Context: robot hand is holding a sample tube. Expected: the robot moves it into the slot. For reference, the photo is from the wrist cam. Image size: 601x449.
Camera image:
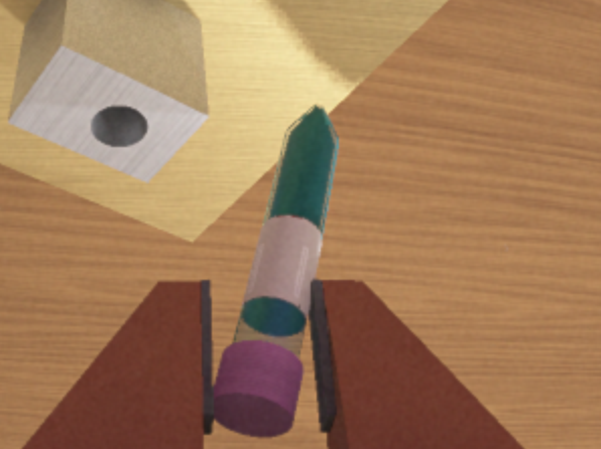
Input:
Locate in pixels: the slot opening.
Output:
[119, 126]

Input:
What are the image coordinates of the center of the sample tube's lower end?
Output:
[318, 109]

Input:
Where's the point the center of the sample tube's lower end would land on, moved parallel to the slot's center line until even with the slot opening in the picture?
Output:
[317, 104]

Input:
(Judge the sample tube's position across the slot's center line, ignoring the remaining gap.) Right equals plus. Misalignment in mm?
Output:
42.6 mm

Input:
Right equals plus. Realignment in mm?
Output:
-42.6 mm

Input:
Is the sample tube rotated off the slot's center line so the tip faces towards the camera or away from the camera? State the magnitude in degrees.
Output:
away, 2°

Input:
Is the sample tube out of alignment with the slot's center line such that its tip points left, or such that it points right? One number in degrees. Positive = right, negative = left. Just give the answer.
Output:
16

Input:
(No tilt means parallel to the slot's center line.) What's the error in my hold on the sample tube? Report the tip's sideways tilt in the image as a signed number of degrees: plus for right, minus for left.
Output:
16°
